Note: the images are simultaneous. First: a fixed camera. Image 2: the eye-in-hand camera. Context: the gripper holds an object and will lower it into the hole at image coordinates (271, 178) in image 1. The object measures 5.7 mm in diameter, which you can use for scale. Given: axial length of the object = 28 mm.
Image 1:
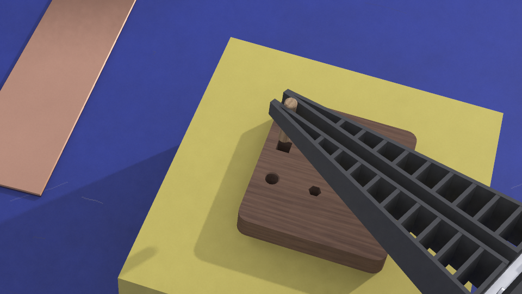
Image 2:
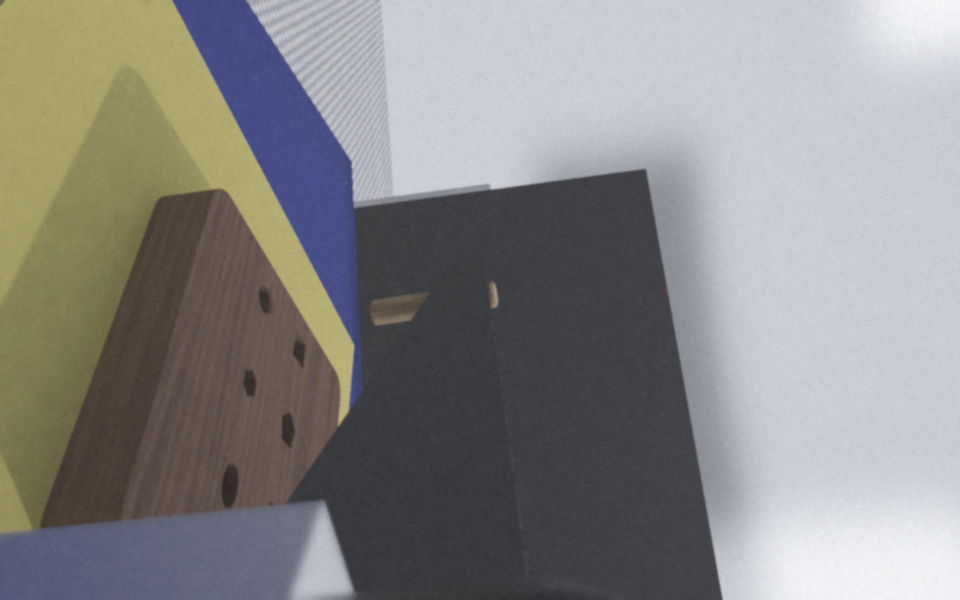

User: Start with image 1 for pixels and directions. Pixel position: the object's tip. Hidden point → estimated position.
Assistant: (284, 137)
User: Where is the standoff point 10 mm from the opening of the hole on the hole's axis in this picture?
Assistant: (273, 165)
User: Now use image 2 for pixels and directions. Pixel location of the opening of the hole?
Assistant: (266, 298)
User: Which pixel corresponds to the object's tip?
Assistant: (373, 313)
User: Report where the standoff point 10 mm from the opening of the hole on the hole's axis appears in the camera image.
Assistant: (310, 293)
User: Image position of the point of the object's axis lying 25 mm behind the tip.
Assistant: (481, 296)
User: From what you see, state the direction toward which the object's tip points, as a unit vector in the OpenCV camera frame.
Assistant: [-0.97, 0.15, 0.17]
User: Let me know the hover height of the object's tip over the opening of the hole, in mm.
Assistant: 22.1 mm
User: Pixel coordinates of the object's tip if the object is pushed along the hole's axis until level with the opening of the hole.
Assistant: (278, 324)
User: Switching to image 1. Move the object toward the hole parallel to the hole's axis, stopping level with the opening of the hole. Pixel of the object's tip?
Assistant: (279, 166)
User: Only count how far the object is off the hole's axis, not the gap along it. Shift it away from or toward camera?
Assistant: Toward
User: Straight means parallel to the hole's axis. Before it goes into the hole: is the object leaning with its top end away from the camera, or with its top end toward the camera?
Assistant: toward
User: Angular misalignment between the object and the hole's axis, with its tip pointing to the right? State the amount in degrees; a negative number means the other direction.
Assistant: -1
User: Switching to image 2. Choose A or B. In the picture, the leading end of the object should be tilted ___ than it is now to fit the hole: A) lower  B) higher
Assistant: B
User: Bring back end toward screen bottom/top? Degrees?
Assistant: Toward screen bottom, 2°
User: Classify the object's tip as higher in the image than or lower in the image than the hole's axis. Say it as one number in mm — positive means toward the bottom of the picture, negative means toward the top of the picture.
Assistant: 6.1
